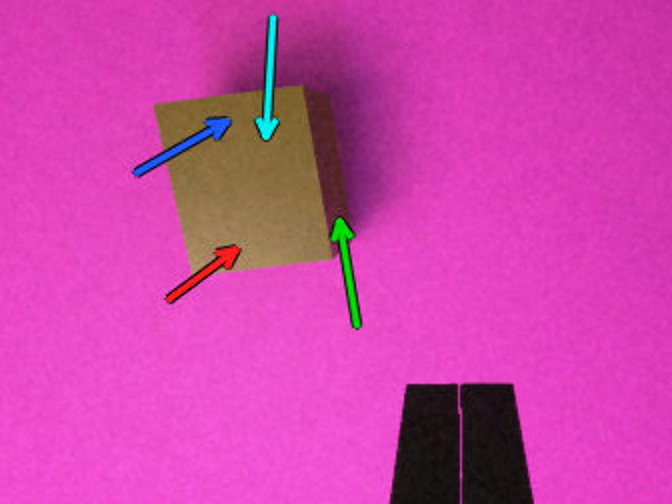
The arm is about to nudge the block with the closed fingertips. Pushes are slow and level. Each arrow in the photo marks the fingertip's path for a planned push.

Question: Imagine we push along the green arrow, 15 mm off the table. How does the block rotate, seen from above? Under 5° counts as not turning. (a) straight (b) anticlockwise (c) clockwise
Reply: b
